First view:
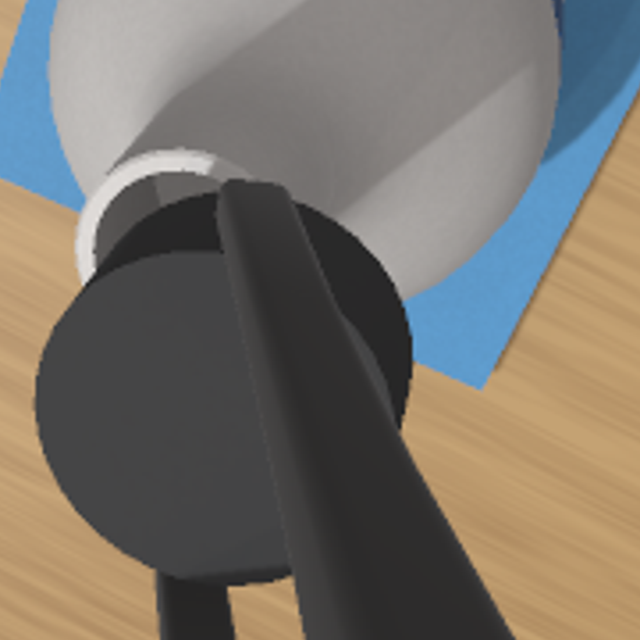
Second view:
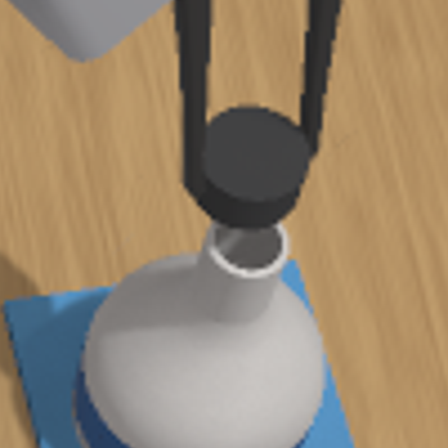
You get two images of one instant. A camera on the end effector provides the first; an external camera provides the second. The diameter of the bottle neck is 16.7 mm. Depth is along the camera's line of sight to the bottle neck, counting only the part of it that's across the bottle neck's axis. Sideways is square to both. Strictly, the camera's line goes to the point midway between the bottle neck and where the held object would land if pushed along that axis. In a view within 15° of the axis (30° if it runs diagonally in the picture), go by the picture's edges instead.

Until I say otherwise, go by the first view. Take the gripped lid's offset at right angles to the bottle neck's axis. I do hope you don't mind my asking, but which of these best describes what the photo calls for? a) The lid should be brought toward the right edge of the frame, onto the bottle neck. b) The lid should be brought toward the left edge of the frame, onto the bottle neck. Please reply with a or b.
b
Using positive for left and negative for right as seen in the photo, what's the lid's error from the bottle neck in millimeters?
-7 mm
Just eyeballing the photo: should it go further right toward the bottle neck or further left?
It should go further left.
